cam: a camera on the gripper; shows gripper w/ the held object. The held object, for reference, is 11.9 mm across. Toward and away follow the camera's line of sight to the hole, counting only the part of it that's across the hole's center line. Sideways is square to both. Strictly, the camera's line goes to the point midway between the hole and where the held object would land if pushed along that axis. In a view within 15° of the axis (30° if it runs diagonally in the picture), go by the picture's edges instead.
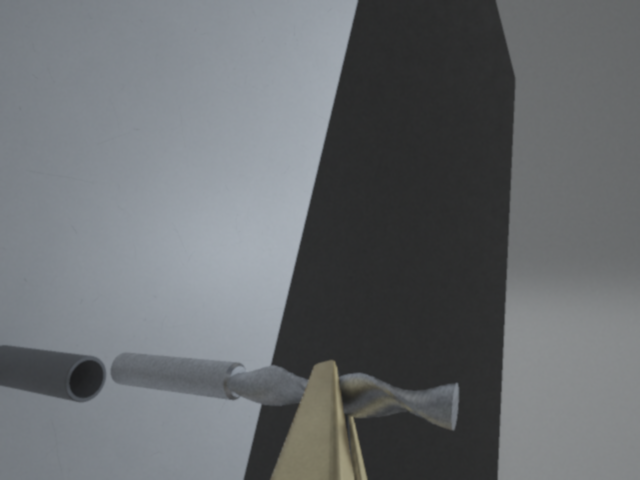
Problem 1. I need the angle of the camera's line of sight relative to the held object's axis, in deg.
39
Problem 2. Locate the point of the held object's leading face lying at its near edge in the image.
[111, 366]
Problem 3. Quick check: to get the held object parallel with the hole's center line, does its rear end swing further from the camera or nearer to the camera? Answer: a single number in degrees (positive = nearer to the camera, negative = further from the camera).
1
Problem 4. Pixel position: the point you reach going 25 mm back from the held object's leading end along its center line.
[168, 373]
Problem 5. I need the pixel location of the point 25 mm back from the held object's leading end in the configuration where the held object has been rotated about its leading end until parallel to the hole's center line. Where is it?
[167, 374]
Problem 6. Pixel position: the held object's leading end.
[122, 368]
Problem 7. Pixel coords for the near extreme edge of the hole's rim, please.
[70, 376]
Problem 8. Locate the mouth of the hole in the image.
[86, 378]
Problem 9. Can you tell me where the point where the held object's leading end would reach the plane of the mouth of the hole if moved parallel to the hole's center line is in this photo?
[102, 365]
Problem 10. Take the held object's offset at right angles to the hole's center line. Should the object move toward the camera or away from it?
toward
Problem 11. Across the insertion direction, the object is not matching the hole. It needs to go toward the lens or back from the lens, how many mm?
Toward the lens, 5.0 mm.
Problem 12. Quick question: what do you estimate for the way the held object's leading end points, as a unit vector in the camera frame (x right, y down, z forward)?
[-0.86, 0.06, 0.50]
